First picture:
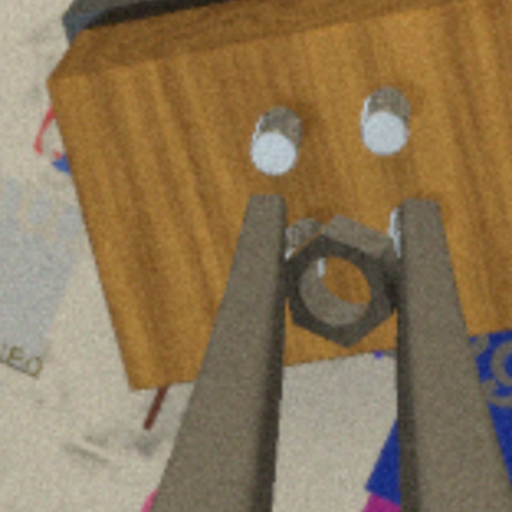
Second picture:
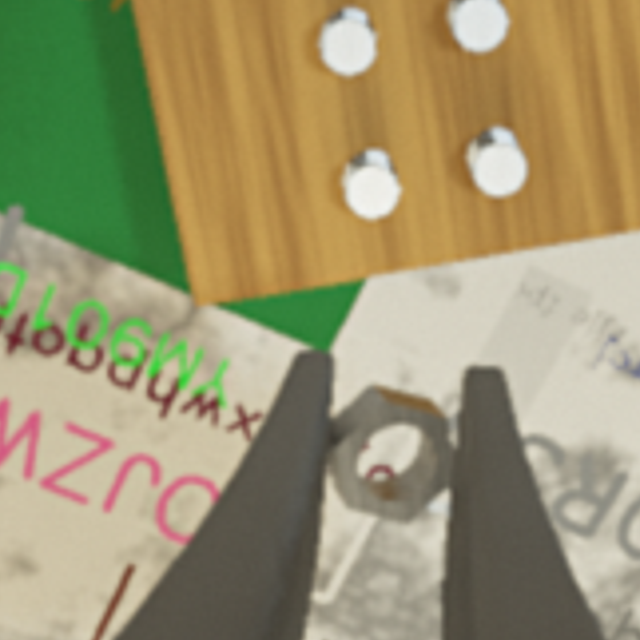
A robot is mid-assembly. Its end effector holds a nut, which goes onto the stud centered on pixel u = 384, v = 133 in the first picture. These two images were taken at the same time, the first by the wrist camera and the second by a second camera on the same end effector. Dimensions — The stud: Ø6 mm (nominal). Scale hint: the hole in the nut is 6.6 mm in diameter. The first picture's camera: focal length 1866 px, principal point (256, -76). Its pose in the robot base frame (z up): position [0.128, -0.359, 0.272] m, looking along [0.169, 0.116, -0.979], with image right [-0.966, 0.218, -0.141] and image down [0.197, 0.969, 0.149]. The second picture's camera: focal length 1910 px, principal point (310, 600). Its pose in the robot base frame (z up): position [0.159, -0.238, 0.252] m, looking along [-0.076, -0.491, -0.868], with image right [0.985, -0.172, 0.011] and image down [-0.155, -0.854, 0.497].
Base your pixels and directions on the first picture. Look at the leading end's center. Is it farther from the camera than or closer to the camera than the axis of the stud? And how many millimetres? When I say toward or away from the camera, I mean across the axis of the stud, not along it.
8.9 mm closer

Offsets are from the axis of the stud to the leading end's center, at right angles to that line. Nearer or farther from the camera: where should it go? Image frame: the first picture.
farther

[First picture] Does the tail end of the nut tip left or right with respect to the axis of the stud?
left
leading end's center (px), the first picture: (352, 269)
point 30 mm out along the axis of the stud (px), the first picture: (369, 234)
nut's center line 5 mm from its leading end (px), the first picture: (335, 291)
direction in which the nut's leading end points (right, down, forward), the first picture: [0.35, -0.22, 0.91]
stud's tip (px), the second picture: (372, 192)
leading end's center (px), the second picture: (381, 442)
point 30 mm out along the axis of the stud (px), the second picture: (379, 256)
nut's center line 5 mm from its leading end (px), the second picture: (397, 463)
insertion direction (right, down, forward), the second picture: [0.01, -0.40, 0.92]
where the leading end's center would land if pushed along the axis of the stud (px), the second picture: (367, 272)
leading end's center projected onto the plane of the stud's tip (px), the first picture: (384, 64)

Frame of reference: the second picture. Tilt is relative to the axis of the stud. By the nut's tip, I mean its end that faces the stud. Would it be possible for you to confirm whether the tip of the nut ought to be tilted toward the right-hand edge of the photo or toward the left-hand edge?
It ought to be tilted toward the right-hand edge.

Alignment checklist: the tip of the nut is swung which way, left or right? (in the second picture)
left
